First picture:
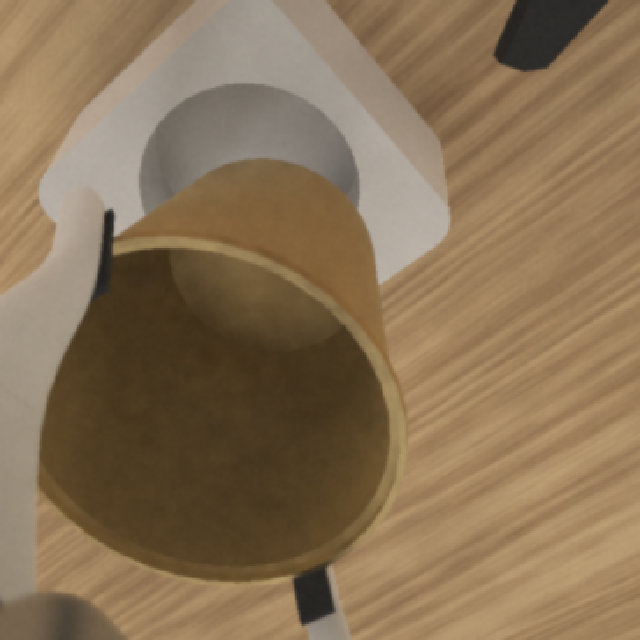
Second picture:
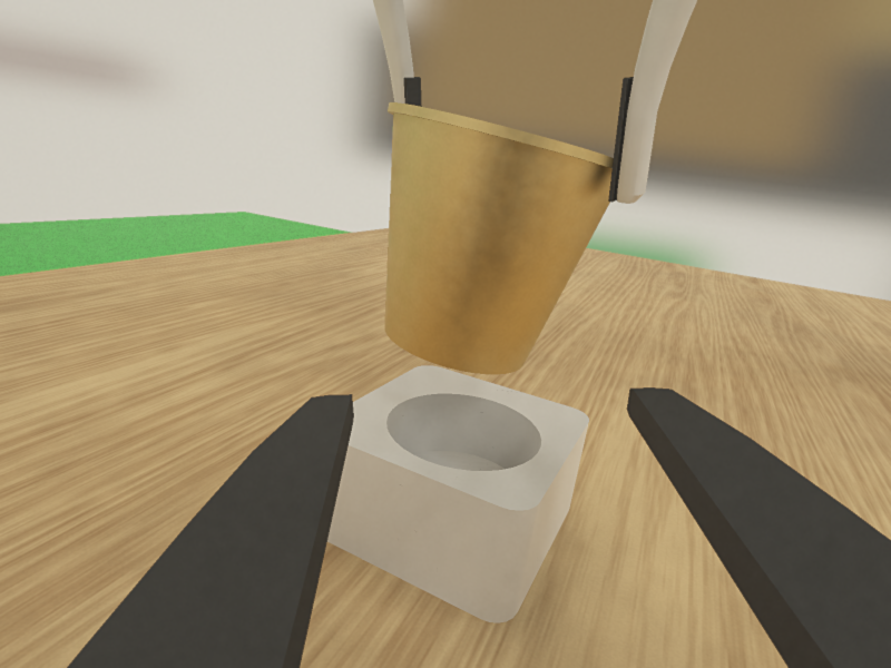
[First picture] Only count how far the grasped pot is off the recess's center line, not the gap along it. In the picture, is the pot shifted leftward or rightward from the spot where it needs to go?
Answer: It's shifted rightward.
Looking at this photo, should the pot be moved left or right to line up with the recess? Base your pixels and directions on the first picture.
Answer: It should be moved left.
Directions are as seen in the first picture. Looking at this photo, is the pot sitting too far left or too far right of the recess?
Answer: It's sitting too far right.
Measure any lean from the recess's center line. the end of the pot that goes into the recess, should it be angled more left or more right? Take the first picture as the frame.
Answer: left
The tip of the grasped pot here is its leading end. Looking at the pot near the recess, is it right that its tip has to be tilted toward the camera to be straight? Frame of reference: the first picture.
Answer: Yes
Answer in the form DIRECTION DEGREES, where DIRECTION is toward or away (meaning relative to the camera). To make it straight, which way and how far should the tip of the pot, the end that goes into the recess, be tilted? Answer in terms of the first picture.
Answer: toward 2
